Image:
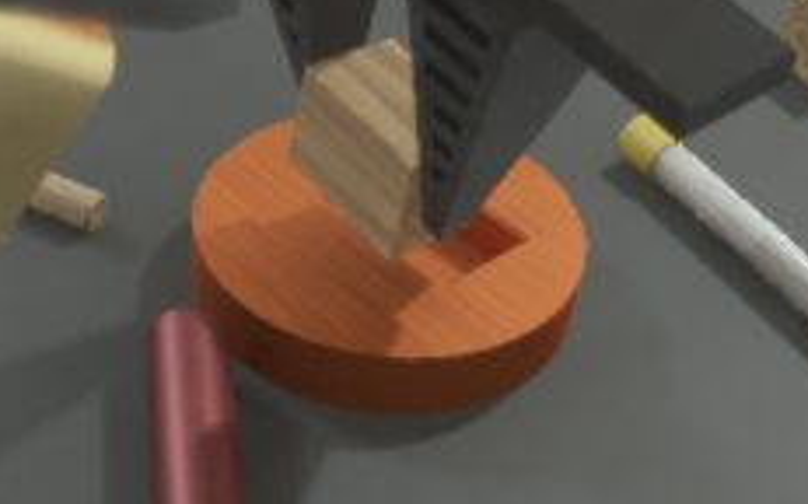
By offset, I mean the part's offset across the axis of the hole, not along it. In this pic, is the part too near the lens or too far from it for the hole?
Too near

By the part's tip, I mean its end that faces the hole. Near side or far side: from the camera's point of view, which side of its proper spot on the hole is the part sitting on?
Near side

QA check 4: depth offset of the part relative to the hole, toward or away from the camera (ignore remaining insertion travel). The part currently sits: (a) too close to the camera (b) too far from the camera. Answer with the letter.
a

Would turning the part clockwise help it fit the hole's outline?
No.

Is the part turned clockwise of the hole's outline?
Yes.

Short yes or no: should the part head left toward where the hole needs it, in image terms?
No

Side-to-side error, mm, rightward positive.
-8.8 mm

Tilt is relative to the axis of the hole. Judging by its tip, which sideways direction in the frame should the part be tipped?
Right

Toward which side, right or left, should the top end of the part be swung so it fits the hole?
left

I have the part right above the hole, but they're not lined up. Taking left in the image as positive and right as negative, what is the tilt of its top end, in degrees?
-6°

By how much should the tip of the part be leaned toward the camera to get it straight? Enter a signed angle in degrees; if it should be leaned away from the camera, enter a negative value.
4°

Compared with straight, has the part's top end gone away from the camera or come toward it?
Toward

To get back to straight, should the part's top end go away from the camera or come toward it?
Away
